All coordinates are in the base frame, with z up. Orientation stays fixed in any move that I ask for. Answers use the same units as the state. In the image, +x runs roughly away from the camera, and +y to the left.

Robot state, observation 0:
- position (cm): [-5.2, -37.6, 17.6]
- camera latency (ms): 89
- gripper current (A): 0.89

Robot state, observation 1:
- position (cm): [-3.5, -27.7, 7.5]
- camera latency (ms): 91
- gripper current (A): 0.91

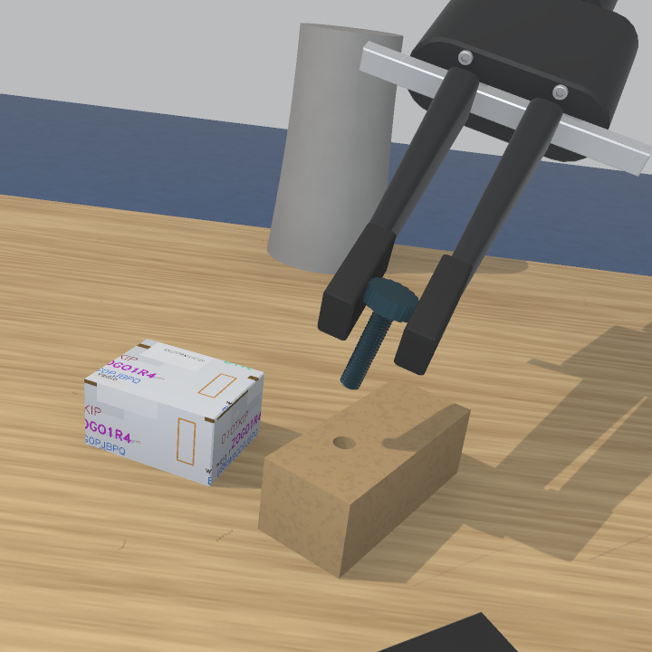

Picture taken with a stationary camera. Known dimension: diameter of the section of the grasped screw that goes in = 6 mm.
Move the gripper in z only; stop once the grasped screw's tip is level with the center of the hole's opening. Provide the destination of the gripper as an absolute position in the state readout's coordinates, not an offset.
[-3.5, -27.7, 5.7]

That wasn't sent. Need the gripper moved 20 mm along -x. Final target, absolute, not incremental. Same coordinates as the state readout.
[-5.5, -27.7, 7.5]

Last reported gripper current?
0.91 A
